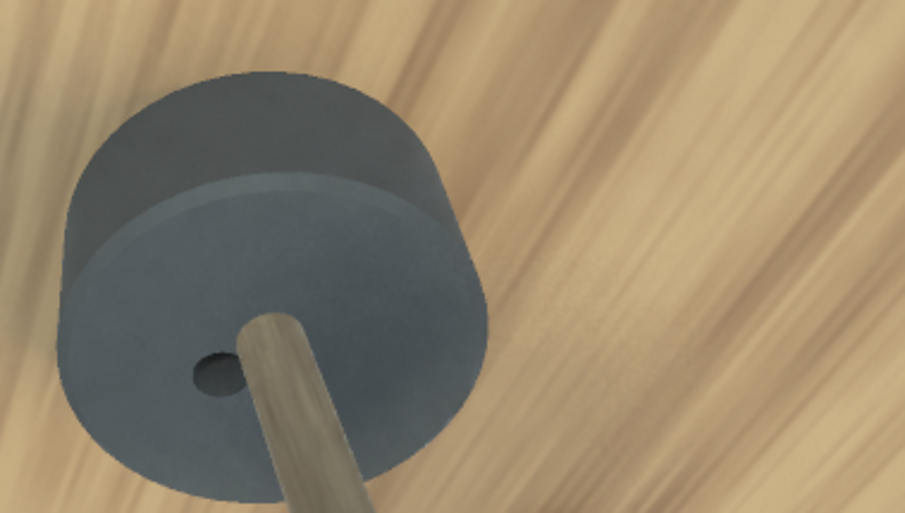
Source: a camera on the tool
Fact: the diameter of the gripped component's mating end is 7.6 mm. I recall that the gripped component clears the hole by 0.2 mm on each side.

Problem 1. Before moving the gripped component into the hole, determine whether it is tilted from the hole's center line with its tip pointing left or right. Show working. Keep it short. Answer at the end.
Tip at [269, 340]
20 mm back along its center line: [315, 466]
If it were straight, that would be at [288, 466]
The difference has a component of 26.9 px right
At about 10.42 px/mm, that's 26.9 / 10.42 = 2.6 mm
Its back end leans asin(2.6 / 20) = 7° that way, so its tip points left
So: Left
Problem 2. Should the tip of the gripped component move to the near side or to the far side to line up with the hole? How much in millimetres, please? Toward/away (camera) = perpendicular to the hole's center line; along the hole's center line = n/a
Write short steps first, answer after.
Tip at [269, 340], hole at [221, 375]
Gap along the axis ≈ 20.4 mm
Pushed straight in, it lands at [255, 238]
Its miss has a component of 131.7 px to the near side
Scale that way ≈ 6.13 px/mm
Offset = 131.7 / 6.13 = 21.5 mm
So: 21.5 mm to the far side
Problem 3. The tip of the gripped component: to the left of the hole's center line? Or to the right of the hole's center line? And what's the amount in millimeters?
6.3 mm right
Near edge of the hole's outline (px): [218, 352]
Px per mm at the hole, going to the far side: 5.6
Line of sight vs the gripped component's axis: 41 degrees
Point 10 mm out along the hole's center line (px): [225, 424]
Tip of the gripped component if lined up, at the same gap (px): [231, 481]
